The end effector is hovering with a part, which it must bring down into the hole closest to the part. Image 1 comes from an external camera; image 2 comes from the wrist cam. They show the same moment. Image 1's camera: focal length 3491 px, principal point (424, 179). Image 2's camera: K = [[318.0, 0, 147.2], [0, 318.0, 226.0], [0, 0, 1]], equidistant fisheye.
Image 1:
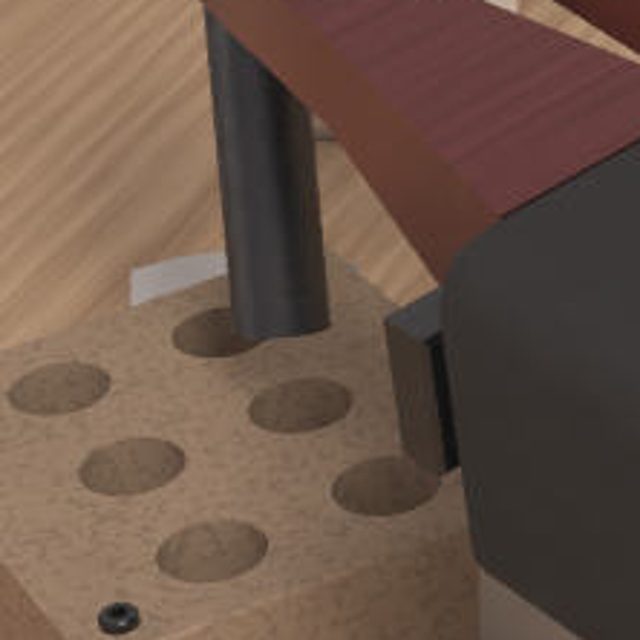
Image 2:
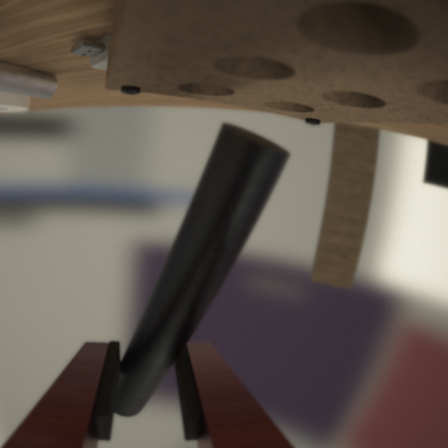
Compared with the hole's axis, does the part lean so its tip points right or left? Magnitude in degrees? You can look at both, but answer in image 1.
left, 3°
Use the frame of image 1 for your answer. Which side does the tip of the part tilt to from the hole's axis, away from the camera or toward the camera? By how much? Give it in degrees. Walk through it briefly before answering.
If it were straight, the part would be seen about 61° from end-on
It's seen about 81° from end-on
Its back end leans 81 - 61 = 20° away from the camera, so its tip points toward the camera
Answer: toward, 20°
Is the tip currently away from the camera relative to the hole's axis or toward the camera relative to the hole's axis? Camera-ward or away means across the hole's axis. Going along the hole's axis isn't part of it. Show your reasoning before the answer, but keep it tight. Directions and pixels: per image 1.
Image 1: tip at (282, 330), hole at (300, 405)
Image 2: tip at (256, 137), hole at (254, 69)
Let g be the gap along the axis, d the offset away from image 1's camera, and s the offset to the right in image 1
s ≈ -0.9 mm
In image 1 it looks 8.5 mm out along the axis: 0.86 g + 0.51 d = 8.5
In image 2 it looks 1.1 mm across the axis (right is positive): -0.77 d - 0.64 s = 1.1
Solving: g = 10.3 mm, d = -0.7 mm
Answer: toward
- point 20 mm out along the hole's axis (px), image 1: (279, 250)
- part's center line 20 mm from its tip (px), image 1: (266, 152)
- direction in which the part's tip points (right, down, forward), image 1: [0.08, 0.99, 0.11]
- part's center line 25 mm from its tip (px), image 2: (194, 270)
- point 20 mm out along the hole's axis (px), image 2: (242, 203)
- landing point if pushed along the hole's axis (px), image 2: (261, 70)
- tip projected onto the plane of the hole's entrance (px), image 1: (293, 409)
